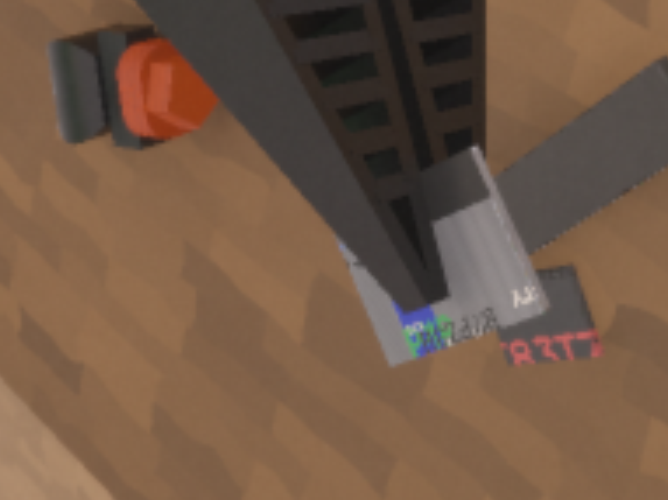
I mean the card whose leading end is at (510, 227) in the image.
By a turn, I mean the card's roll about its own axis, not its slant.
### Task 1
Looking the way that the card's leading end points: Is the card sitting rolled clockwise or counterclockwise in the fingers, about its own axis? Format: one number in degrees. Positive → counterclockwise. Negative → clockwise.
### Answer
-5

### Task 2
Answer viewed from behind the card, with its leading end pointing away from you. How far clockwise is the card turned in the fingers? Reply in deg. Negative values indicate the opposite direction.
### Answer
+5

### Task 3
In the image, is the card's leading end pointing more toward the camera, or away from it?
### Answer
toward
